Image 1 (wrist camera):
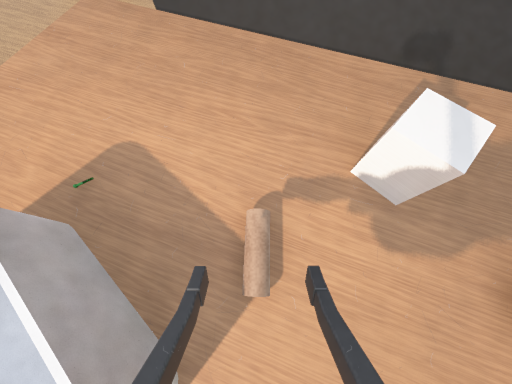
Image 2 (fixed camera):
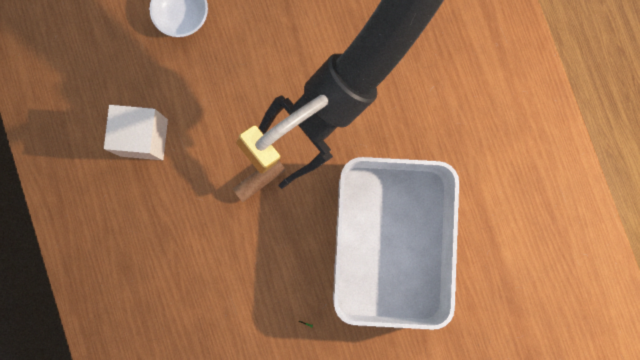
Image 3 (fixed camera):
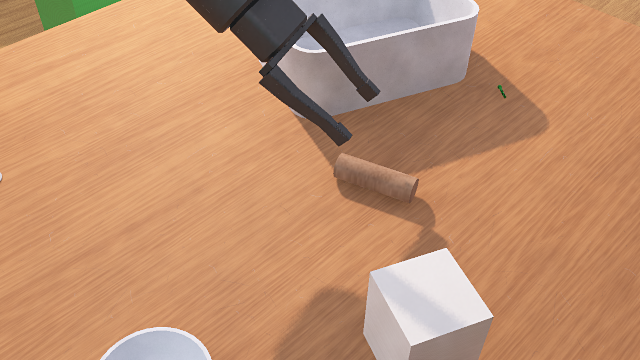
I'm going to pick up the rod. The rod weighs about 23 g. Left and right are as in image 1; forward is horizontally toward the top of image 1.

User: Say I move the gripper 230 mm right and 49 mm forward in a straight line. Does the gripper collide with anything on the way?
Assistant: No
